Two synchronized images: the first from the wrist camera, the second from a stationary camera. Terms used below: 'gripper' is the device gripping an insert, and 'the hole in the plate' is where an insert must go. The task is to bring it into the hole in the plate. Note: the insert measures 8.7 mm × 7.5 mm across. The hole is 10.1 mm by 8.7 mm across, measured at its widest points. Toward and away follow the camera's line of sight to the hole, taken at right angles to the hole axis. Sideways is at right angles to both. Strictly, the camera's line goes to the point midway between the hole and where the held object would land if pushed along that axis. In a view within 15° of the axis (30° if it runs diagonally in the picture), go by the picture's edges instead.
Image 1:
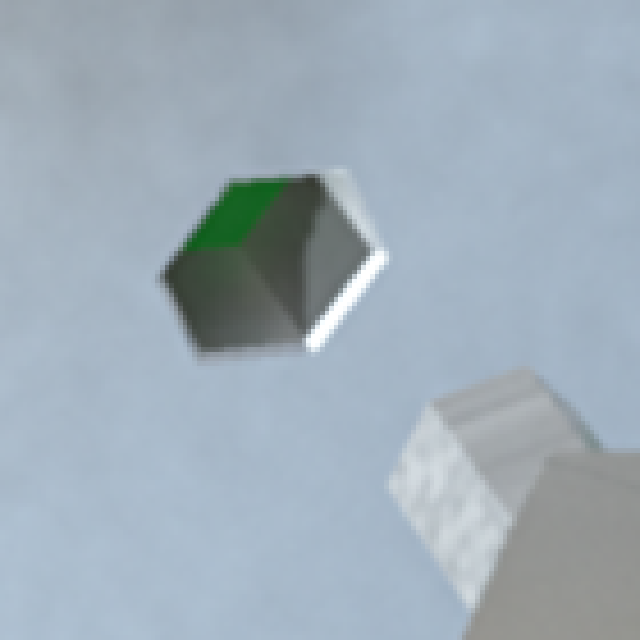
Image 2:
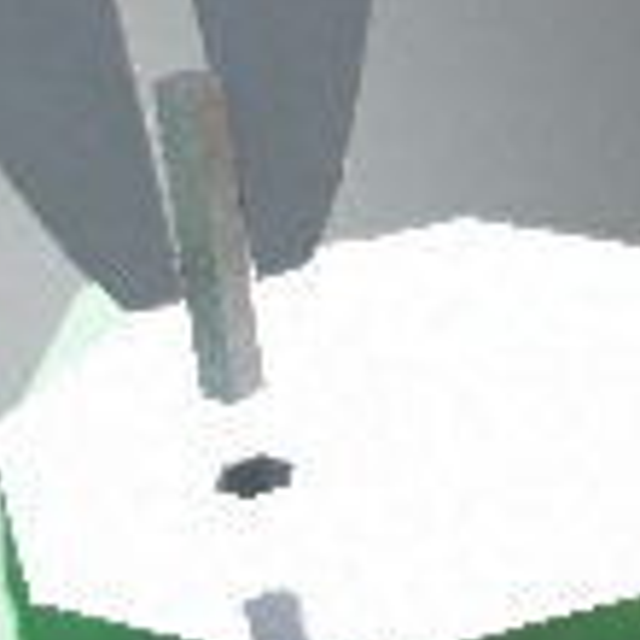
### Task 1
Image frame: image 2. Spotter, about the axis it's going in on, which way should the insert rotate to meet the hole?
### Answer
Clockwise

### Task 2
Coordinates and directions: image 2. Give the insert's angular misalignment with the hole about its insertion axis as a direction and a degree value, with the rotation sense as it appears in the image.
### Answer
anticlockwise 17 deg

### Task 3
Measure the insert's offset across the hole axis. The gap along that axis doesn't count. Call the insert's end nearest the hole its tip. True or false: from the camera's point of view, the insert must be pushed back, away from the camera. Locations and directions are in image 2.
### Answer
True

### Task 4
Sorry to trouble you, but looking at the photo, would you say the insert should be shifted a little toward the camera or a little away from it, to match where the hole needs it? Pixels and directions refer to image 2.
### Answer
away

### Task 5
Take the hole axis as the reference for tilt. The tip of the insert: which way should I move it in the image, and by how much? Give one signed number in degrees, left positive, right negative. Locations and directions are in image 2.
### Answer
2°

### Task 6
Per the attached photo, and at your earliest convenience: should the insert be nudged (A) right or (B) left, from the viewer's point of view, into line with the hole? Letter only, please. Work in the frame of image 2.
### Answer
A
